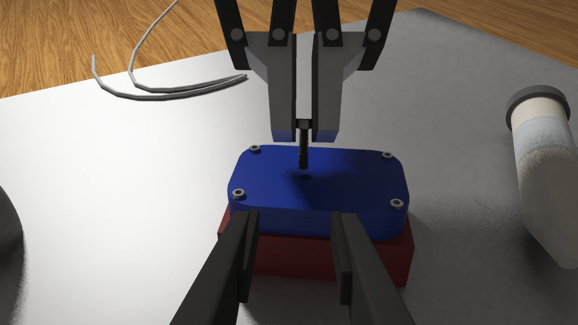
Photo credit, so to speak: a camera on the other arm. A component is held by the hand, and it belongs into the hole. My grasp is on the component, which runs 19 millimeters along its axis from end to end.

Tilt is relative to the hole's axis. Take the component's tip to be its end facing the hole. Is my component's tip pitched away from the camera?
No.
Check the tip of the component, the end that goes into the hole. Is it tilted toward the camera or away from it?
Toward the camera
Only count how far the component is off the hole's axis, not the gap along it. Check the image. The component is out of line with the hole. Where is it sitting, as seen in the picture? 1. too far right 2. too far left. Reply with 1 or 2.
2
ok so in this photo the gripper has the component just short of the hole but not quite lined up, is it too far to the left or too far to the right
too far to the left
